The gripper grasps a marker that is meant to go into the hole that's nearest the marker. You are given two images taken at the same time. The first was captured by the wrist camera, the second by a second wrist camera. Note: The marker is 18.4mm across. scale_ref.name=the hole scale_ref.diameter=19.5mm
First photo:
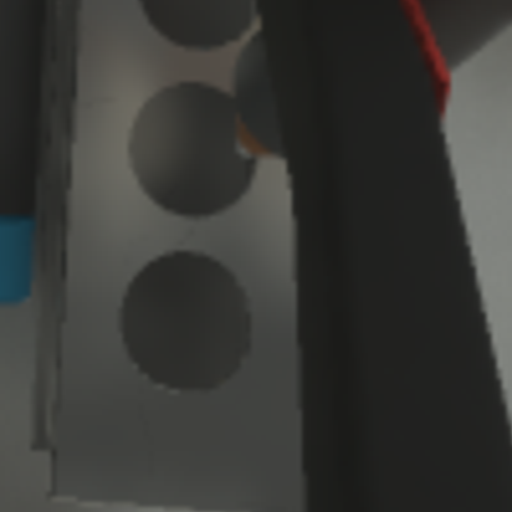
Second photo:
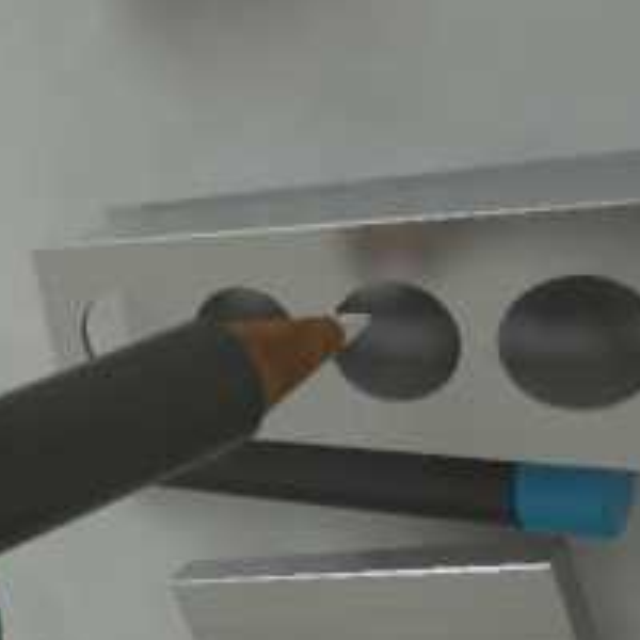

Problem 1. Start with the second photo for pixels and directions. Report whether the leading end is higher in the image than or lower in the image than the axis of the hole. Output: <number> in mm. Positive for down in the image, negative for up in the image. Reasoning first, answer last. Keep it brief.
Leading end at (365, 319), hole at (391, 343)
Gap along the axis ≈ 5.9 mm
Pushed straight in, it lands at (381, 305)
Its miss has a component of 33.2 px up in the image
Scale that way ≈ 6.18 px/mm
Offset = 33.2 / 6.18 = 5.4 mm
Final answer: -5.4

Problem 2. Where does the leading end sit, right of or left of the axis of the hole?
Left

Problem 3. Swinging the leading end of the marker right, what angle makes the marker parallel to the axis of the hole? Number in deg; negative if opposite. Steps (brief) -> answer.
Leading end at (365, 319)
50 mm back along its center line: (86, 437)
If it were straight, that would be at (190, 471)
The difference has a component of 123.1 px left
At about 7.64 px/mm, that's 123.1 / 7.64 = 16.1 mm
Its tail end leans asin(16.1 / 50) = 19° that way, so its leading end points right
Final answer: -19
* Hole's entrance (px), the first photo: (193, 149)
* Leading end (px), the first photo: (243, 148)
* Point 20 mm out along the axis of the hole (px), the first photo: (222, 162)
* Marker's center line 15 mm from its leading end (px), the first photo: (272, 121)
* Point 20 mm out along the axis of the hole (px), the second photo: (335, 396)
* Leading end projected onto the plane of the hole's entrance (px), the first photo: (234, 145)
